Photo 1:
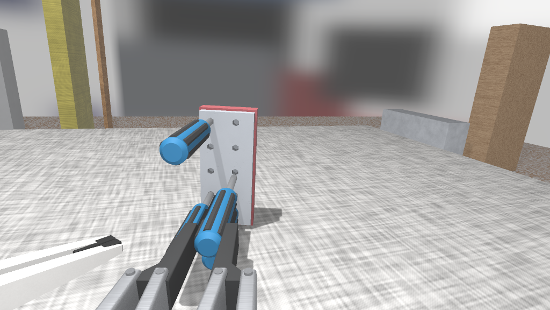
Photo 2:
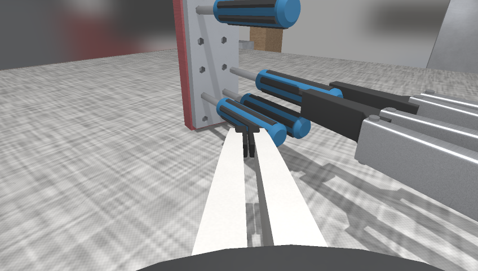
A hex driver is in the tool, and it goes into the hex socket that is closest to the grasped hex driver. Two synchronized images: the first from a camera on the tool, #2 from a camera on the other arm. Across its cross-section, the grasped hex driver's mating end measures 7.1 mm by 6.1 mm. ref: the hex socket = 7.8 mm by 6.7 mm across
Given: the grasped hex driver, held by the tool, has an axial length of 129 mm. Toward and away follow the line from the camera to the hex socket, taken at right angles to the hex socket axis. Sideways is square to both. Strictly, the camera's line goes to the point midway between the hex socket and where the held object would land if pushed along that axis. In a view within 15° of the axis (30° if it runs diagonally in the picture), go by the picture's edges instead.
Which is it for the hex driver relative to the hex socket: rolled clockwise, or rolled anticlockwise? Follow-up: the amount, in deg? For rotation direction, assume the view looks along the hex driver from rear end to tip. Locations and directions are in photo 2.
Can't tell exactly from this view: somewhere between 12° clockwise and 24° anticlockwise. I'd look again from closer, or from another side.
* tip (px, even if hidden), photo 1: (234, 177)
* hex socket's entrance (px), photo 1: (235, 172)
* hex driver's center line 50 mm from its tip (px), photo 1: (226, 196)
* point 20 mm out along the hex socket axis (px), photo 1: (232, 178)
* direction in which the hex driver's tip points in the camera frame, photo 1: [0.00, -0.28, 0.96]
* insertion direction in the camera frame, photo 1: [0.00, -0.28, 0.96]
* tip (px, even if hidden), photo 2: (231, 69)
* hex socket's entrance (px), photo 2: (224, 67)
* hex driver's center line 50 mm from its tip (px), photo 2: (262, 79)
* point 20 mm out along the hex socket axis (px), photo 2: (234, 70)
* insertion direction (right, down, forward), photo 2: [-0.57, -0.38, 0.73]
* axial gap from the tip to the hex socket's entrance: 14.0 mm
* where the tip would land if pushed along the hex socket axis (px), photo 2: (225, 67)
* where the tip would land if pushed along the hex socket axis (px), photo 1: (235, 172)
